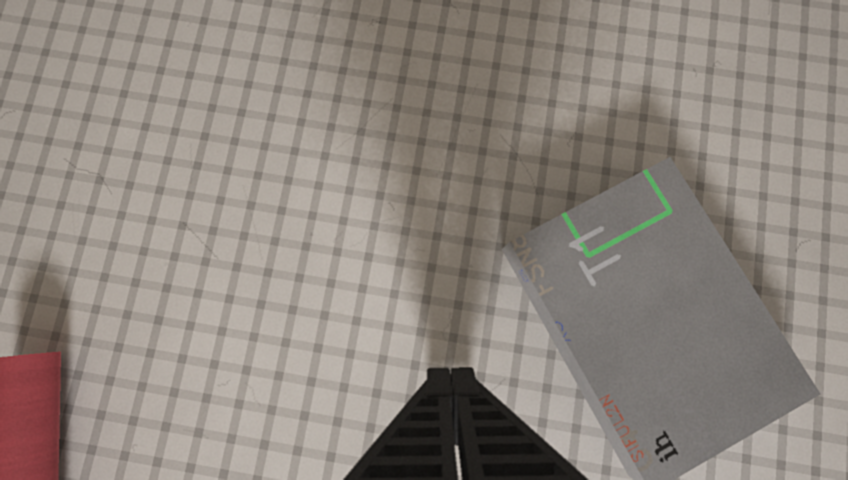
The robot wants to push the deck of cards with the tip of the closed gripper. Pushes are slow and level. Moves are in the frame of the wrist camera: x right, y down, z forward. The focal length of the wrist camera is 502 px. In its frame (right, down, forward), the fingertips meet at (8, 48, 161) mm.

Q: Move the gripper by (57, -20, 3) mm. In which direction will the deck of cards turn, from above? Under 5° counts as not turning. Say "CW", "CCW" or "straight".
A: straight

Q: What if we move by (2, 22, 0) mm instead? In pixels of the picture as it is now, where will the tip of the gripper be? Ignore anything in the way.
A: (456, 460)

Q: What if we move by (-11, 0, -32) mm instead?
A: (413, 428)
